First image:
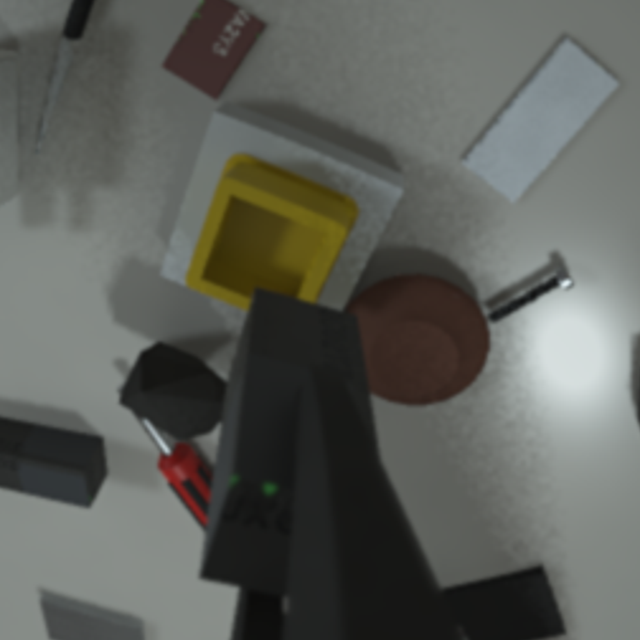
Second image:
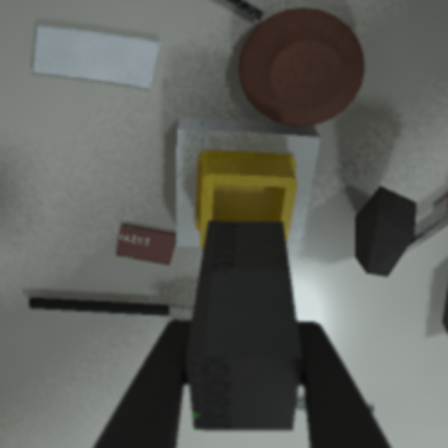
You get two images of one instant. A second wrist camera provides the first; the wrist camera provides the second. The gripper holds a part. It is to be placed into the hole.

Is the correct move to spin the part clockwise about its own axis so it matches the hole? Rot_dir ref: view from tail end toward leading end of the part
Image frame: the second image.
Yes
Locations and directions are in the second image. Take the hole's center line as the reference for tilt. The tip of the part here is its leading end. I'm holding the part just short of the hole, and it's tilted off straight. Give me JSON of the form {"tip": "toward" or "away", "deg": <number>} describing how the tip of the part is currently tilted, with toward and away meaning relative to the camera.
{"tip": "away", "deg": 9}
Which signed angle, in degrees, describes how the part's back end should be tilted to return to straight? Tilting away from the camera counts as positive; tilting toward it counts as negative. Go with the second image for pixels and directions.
+9°
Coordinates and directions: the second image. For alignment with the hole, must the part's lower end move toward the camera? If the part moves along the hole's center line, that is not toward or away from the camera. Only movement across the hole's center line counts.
No
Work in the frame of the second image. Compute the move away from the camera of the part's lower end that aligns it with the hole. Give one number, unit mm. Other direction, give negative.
14
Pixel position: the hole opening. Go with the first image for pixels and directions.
[261, 256]
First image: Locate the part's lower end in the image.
[291, 344]
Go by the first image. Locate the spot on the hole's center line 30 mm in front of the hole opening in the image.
[234, 312]
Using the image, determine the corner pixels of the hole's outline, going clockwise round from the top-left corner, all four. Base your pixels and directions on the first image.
[230, 194], [327, 234], [290, 315], [200, 278]
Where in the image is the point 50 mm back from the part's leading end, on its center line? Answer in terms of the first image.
[289, 519]
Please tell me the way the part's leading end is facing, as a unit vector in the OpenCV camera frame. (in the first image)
[0.01, -0.60, 0.80]
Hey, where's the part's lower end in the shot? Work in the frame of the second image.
[245, 253]
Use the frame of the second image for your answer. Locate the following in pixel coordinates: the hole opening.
[247, 215]
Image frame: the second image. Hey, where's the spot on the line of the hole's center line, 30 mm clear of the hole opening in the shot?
[254, 266]
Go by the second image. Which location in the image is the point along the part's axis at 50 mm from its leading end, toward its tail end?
[243, 377]
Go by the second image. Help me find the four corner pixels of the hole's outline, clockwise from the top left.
[213, 184], [286, 187], [276, 244], [210, 242]
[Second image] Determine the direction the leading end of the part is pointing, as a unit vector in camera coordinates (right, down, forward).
[0.01, -0.60, 0.80]
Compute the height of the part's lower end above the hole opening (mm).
41 mm
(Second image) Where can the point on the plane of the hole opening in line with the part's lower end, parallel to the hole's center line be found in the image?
[236, 183]
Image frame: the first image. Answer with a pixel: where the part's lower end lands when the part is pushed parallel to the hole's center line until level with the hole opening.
[317, 261]
